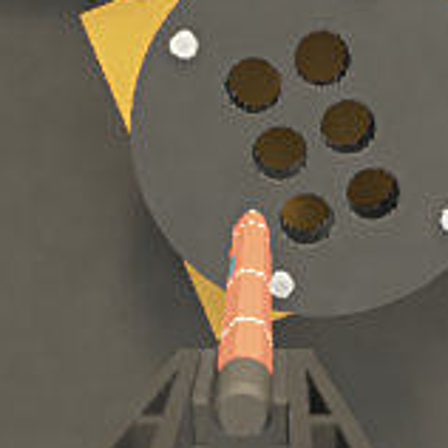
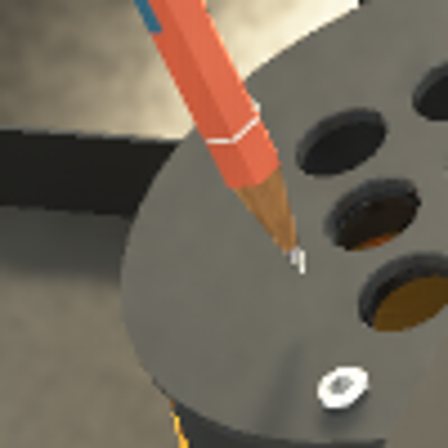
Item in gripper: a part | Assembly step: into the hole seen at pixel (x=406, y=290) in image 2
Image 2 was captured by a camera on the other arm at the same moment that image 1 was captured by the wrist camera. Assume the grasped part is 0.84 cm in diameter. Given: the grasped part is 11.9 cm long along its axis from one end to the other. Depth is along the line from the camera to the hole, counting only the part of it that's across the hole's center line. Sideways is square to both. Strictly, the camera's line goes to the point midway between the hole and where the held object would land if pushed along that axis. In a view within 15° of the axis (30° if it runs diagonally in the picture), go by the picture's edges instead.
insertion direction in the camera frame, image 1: [0.00, -0.20, 0.98]
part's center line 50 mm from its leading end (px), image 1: (250, 268)
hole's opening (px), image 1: (306, 220)

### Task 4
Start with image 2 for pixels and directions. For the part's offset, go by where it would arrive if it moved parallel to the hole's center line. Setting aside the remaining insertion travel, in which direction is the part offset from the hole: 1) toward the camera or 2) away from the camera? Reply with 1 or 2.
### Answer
2

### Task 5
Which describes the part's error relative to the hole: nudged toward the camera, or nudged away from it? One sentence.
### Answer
It's nudged away from the camera.
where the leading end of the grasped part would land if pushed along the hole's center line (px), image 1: (253, 207)

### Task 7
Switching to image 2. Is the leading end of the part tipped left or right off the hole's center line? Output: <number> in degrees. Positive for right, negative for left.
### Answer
0
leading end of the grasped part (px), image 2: (301, 269)
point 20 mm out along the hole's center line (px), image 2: (353, 179)
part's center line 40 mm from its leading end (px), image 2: (190, 45)
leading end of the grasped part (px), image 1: (253, 211)

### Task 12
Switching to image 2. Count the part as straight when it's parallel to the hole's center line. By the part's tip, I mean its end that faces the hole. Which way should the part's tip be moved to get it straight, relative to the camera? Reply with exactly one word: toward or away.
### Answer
toward

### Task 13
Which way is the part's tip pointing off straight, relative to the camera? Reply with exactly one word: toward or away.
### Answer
away
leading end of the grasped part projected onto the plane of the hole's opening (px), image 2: (313, 293)
